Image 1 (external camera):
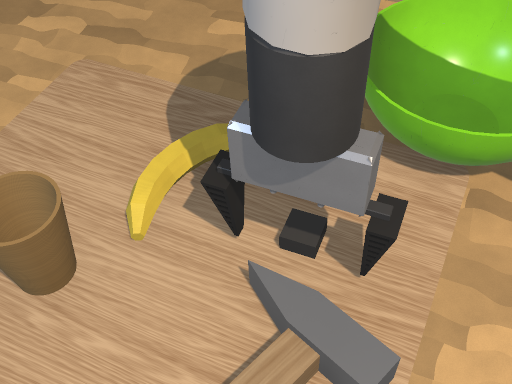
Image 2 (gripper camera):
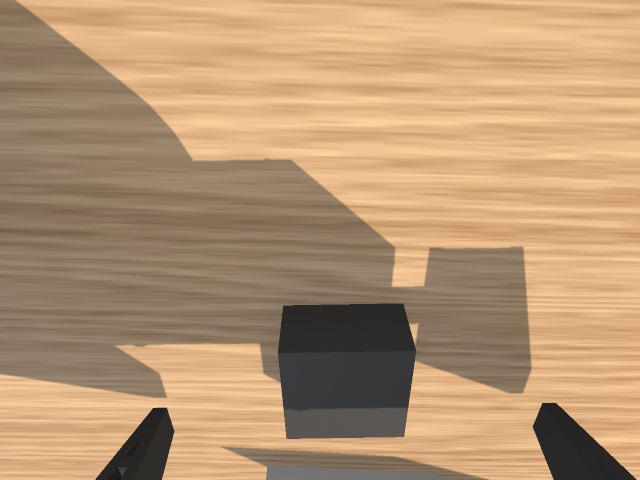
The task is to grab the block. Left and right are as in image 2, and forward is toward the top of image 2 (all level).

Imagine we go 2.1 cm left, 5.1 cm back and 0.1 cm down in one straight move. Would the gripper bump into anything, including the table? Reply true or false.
true
